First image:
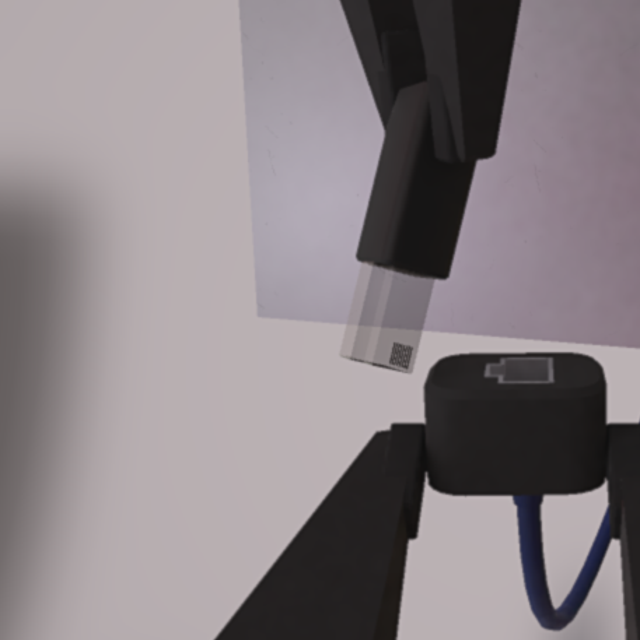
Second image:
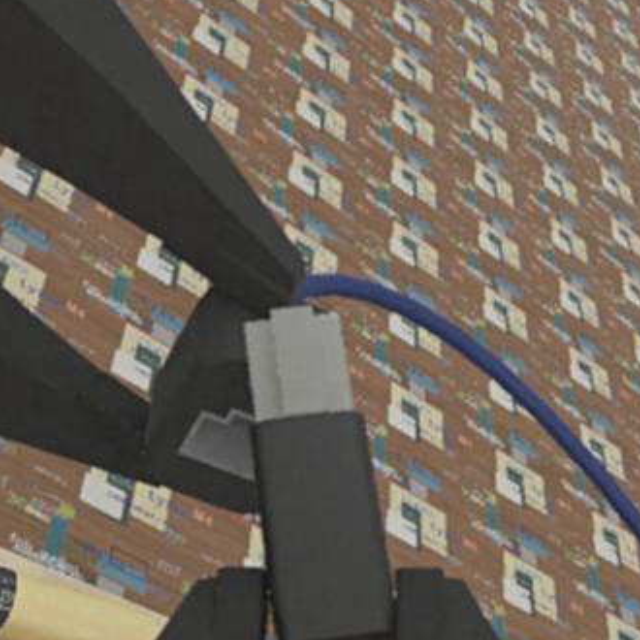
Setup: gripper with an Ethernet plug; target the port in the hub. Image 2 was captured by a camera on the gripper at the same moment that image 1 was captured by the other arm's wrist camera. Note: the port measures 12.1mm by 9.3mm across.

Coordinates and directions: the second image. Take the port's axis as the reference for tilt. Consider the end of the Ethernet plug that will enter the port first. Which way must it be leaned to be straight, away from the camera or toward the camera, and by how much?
Away from the camera, 20°
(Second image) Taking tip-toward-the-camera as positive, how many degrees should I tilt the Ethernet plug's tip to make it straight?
-20 degrees
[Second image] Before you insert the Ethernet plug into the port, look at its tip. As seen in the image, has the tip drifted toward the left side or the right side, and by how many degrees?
The left side, 9 degrees
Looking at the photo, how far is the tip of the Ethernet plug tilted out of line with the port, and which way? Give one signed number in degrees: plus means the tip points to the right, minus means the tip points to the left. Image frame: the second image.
-9°
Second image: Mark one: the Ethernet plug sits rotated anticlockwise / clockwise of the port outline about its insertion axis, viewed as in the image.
anticlockwise
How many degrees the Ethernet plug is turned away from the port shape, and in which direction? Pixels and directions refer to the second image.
29° counterclockwise
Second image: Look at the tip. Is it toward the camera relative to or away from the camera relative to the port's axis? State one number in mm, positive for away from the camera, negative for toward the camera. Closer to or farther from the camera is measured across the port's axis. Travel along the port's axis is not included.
-21.9
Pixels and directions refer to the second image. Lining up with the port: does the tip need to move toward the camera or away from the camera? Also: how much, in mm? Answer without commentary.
away, 21.9 mm
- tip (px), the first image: [377, 365]
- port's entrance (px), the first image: [526, 370]
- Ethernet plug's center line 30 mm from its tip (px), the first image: [423, 176]
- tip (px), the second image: [292, 331]
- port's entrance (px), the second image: [235, 448]
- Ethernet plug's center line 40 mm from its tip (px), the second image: [335, 631]
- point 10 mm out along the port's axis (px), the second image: [231, 499]
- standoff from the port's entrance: 1.9 mm
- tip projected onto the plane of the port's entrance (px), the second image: [292, 322]
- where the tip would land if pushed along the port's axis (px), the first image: [378, 376]
